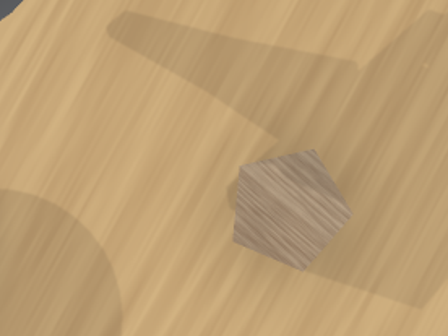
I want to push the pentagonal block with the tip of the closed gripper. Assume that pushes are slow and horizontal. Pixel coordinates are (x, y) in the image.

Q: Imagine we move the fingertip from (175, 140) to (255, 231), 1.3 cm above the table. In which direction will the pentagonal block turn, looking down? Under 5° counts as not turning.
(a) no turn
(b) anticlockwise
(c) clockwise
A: b
